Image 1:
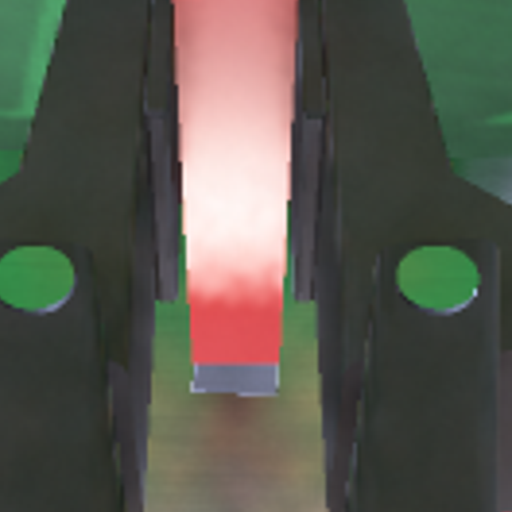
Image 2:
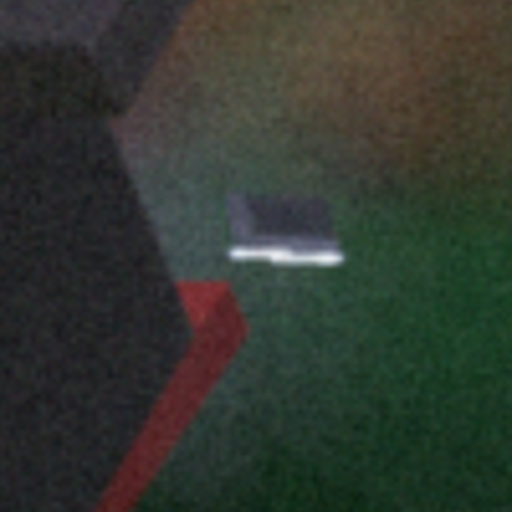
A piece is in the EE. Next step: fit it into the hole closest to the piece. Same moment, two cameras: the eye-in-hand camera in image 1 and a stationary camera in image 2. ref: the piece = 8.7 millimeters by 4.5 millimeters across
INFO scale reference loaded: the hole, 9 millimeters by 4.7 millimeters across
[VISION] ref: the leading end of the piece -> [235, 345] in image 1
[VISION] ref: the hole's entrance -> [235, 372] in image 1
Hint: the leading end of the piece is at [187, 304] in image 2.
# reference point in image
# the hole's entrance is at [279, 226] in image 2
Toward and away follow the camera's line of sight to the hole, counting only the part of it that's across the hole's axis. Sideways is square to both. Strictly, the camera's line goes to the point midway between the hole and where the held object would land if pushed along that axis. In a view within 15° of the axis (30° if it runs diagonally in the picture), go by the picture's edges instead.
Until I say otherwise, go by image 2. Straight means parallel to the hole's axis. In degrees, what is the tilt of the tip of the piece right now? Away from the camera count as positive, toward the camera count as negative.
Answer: -8°
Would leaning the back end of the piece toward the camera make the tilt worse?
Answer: No
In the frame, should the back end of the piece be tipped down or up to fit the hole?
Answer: up
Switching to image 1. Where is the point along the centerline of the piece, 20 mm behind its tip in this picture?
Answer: [235, 243]
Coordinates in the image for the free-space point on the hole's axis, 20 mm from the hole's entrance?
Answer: [235, 327]
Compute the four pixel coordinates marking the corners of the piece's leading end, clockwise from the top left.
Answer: [193, 326], [278, 326], [279, 363], [192, 363]
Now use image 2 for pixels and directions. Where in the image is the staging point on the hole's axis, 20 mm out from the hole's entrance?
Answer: [136, 350]
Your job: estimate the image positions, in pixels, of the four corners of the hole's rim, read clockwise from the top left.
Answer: [220, 194], [325, 199], [338, 258], [233, 252]
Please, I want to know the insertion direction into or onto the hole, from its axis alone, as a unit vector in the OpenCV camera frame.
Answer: [0.44, -0.44, 0.78]
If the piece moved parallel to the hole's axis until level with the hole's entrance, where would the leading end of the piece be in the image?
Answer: [279, 225]
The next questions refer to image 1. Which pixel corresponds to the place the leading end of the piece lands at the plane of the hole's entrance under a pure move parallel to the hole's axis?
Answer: [235, 372]
